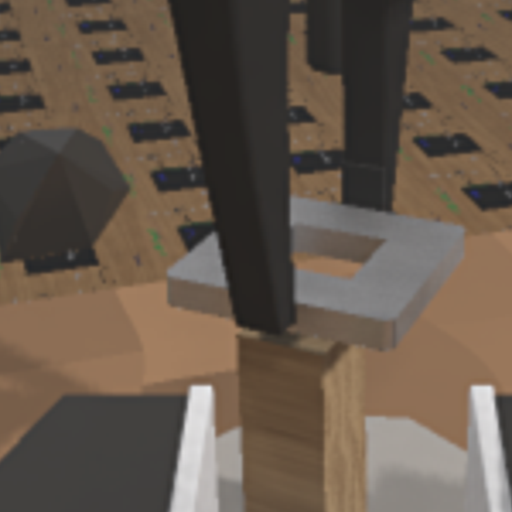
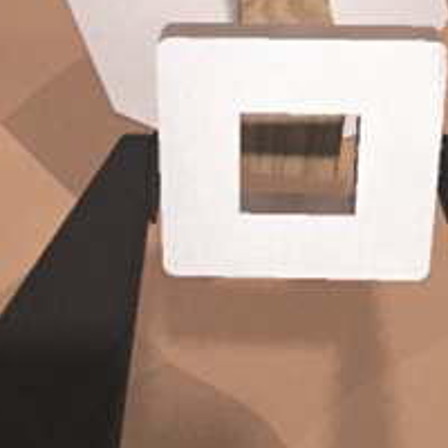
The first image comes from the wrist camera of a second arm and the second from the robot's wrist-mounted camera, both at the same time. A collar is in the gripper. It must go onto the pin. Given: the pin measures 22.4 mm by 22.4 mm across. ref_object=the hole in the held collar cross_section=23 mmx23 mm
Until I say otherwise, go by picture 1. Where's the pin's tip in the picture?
x=301, y=323

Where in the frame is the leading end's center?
x=321, y=279

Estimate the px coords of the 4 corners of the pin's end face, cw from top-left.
x=236, y=334, x=282, y=293, x=365, y=312, x=322, y=355

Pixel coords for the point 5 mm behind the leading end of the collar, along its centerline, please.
x=321, y=259

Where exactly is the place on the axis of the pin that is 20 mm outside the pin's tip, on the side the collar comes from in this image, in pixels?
x=300, y=245

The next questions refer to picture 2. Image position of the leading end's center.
x=297, y=144

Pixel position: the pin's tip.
x=290, y=131

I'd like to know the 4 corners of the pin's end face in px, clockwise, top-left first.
x=243, y=82, x=349, y=89, x=336, y=178, x=234, y=171

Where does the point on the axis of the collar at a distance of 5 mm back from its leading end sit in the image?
x=298, y=158

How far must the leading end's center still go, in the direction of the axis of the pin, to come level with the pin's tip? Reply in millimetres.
12.6 mm

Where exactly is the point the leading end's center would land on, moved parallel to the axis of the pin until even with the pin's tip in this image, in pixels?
x=293, y=110

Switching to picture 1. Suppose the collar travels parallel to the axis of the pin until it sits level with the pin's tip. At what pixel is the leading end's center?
x=322, y=327

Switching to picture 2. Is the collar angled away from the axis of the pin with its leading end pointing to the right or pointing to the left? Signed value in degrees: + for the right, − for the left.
2

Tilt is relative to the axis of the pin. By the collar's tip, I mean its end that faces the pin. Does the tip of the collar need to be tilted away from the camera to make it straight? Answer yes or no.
no

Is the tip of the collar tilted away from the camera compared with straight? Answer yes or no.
yes

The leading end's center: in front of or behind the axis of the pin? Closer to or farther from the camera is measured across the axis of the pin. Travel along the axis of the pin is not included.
in front

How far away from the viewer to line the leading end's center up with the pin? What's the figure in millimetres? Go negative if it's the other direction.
5.2

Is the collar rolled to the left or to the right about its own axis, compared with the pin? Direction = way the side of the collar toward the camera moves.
left

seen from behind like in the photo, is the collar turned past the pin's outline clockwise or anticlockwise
anticlockwise

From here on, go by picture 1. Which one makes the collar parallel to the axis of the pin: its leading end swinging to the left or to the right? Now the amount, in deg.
2° right

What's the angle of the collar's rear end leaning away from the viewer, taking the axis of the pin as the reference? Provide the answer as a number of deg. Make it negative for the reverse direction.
1

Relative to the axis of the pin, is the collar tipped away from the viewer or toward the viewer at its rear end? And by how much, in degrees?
1° away

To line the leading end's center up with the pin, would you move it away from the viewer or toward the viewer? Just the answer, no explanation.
away
